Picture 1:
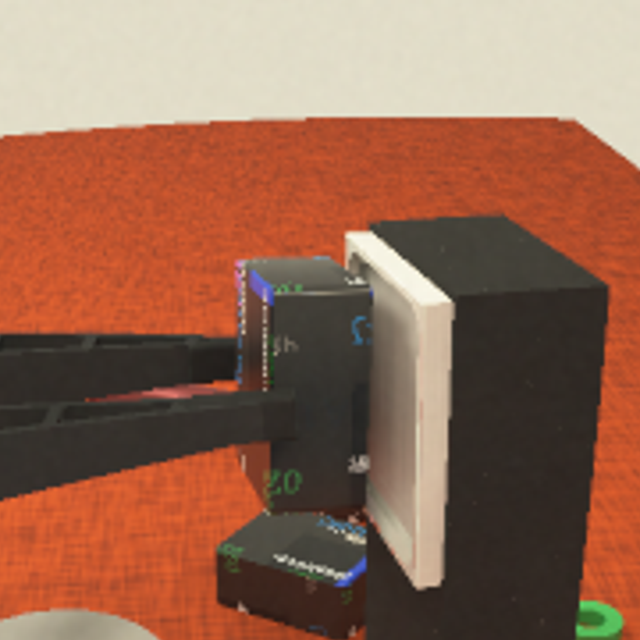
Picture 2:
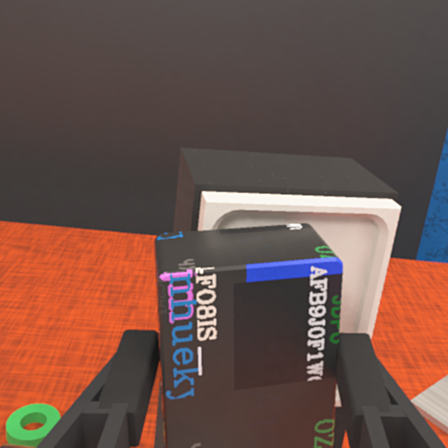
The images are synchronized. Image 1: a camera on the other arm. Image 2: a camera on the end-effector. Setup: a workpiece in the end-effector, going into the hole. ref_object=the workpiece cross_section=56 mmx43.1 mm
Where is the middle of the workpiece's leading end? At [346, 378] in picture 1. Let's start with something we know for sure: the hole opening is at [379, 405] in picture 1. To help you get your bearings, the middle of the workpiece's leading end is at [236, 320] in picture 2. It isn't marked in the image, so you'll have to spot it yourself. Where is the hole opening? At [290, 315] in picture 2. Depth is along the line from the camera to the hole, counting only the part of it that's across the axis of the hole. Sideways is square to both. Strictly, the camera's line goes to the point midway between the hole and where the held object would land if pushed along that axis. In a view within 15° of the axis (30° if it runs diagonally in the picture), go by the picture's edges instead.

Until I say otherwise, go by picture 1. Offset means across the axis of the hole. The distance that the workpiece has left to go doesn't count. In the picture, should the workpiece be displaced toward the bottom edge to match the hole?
Yes
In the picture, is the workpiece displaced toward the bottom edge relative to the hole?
No
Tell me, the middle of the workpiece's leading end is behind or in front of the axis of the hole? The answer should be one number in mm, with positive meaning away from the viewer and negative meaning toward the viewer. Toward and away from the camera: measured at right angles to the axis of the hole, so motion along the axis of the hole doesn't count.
15
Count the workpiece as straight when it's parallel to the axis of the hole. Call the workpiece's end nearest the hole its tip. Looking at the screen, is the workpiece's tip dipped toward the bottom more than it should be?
Yes
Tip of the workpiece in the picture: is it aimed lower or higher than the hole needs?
lower
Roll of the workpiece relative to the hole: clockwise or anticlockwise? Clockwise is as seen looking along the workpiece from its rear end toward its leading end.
anticlockwise
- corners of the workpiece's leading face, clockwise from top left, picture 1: [328, 257], [372, 287], [366, 508], [324, 455]
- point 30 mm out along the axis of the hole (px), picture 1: [258, 419]
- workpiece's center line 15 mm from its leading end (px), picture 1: [288, 381]
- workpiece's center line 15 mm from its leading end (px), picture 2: [246, 350]
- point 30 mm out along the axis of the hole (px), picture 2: [325, 382]
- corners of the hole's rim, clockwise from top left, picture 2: [219, 215], [385, 220], [347, 396], [197, 406]
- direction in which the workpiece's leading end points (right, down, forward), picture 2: [-0.22, -0.28, 0.94]
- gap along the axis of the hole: 3 mm
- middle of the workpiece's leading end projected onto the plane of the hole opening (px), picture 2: [233, 314]
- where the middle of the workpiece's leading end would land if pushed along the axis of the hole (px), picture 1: [358, 377]
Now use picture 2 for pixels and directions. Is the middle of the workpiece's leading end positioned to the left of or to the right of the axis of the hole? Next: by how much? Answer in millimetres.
left, 15 mm
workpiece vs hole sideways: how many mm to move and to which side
15 mm, right
